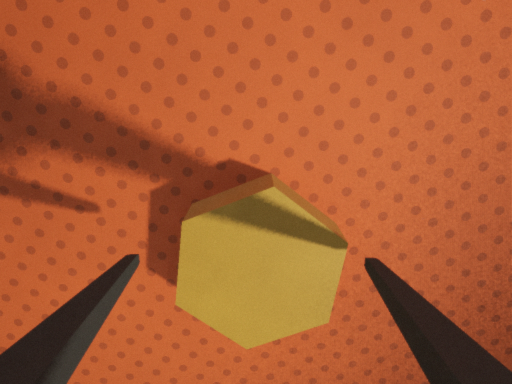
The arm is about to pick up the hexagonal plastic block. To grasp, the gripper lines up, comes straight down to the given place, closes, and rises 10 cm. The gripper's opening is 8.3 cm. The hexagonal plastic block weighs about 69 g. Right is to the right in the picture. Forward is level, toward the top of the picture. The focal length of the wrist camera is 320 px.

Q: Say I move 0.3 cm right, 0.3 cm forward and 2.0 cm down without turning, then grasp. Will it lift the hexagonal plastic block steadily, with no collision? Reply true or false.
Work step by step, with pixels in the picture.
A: Open fingertips: (162, 228) and (356, 231)
Their height above the table: 0.9 cm
Way in: clear.
The fingers overlap it by 1.2 cm from their tips.
Width at the pads: 6.5 cm
Once gripped, the pads press on it head-on.
Weight: about 69 g
Center of mass: (258, 261), 1.4 cm horizontally from the middle of where it's gripped
The pads can hold that.
Answer: true
